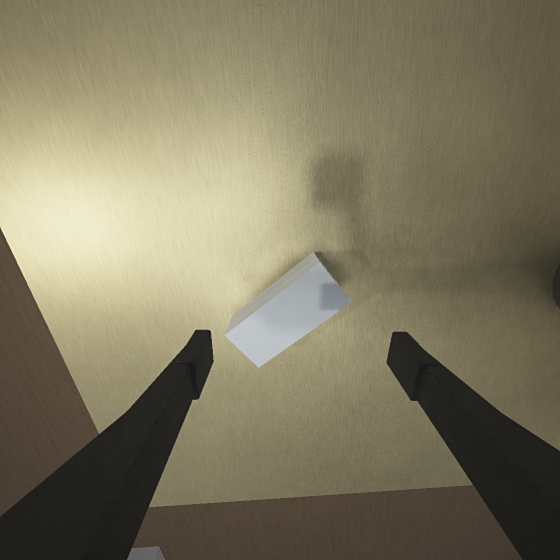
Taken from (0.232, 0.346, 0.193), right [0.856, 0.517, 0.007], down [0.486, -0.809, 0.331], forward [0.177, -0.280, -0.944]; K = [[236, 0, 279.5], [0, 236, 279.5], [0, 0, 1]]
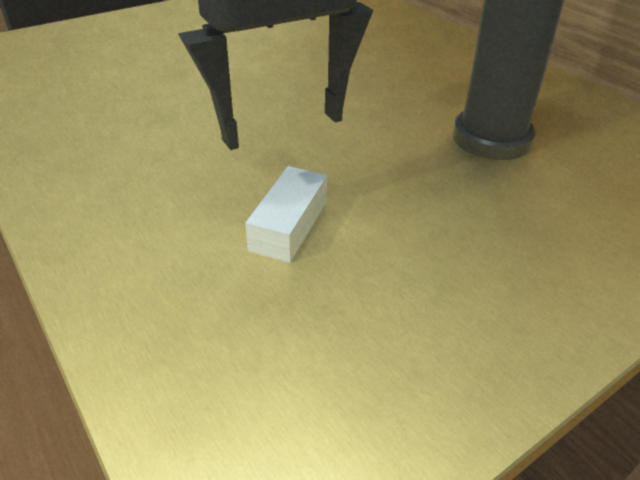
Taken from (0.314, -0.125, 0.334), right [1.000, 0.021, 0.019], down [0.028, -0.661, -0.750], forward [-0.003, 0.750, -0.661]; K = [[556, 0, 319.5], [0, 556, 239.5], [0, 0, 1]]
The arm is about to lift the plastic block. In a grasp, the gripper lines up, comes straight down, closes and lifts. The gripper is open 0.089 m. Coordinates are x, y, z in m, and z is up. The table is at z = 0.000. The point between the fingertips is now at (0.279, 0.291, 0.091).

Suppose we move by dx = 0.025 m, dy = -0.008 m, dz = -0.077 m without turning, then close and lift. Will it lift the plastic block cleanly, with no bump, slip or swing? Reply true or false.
false

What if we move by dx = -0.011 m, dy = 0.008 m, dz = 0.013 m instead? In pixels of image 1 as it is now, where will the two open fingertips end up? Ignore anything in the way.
(188, 339) and (393, 341)

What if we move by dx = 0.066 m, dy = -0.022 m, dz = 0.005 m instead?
(300, 431) and (459, 432)

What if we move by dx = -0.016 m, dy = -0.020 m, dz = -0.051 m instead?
(198, 313) and (322, 315)

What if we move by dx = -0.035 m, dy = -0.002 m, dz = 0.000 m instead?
(145, 317) and (330, 319)

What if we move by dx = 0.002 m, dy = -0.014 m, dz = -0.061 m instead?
(228, 312) and (344, 313)

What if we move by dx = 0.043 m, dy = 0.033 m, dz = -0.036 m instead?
(310, 303) and (447, 305)

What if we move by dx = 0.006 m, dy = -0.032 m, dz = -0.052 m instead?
(219, 340) and (337, 341)

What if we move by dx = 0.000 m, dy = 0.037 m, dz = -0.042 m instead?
(255, 263) and (396, 265)
